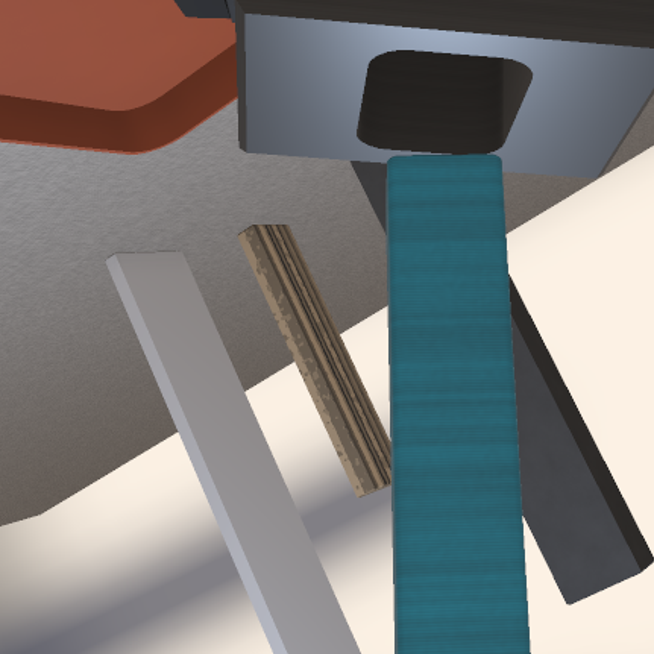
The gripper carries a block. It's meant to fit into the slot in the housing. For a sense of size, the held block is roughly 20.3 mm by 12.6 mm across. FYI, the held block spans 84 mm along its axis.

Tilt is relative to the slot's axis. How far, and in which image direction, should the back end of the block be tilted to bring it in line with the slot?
3° to the left

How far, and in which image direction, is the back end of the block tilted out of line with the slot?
3° to the right

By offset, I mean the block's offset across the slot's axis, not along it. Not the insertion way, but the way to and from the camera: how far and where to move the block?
2 mm farther from the camera

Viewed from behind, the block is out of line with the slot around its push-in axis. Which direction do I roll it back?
Clockwise

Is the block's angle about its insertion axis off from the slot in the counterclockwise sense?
Yes.
